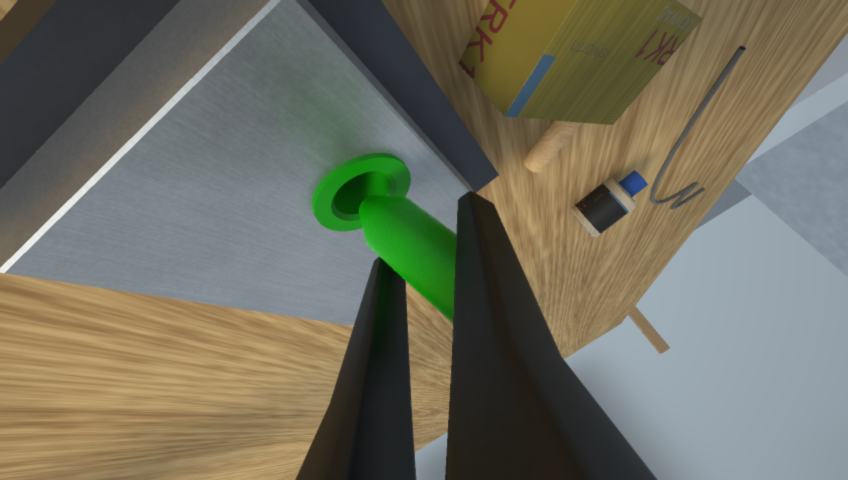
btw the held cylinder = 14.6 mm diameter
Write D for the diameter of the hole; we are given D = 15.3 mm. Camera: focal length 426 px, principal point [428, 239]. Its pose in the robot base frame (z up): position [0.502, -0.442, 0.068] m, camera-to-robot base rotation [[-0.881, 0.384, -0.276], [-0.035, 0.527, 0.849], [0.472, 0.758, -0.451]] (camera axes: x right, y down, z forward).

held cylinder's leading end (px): [370, 207]
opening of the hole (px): [364, 197]
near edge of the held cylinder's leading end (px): [364, 198]
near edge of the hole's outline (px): [355, 180]
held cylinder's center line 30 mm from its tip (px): [451, 274]
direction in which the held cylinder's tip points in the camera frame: [-0.63, -0.50, 0.59]
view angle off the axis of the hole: 54 deg
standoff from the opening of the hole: 3 mm
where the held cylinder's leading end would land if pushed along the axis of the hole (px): [364, 197]
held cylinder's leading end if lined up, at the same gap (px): [370, 207]

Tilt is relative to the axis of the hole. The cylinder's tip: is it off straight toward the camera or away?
Away, by 12°.

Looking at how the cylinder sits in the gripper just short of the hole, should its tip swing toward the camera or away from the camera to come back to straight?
Its tip should swing 12° toward the camera.

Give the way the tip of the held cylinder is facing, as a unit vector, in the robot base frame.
[0.20, 0.25, -0.95]

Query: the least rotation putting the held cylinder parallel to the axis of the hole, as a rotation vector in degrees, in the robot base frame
[-15, 12, 0]

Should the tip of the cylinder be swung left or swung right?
It should be swung right.

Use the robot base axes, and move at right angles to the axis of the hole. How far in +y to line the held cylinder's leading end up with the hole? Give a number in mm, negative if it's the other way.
0

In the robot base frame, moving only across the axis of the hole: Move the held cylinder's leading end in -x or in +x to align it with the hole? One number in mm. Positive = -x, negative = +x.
0
